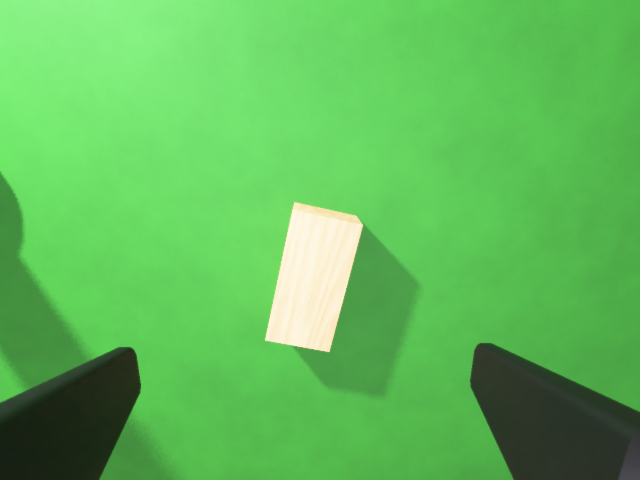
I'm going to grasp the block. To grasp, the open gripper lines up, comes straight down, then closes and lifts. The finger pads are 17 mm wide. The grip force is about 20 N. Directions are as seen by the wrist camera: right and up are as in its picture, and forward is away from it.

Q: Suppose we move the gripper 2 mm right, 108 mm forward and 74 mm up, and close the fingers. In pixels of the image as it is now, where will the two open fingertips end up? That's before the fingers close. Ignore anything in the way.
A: (231, 188) and (400, 189)

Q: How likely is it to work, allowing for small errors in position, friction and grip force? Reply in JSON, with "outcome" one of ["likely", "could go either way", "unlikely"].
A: {"outcome": "unlikely"}
